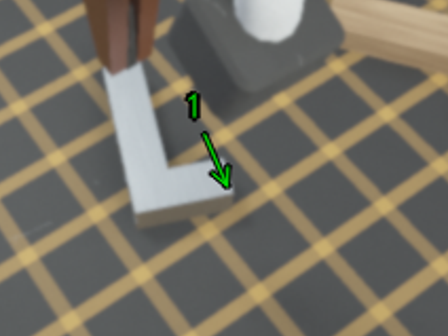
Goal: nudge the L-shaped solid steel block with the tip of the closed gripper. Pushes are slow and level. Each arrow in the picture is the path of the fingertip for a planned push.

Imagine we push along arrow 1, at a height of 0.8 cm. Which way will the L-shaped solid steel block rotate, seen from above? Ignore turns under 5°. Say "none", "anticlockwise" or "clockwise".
clockwise
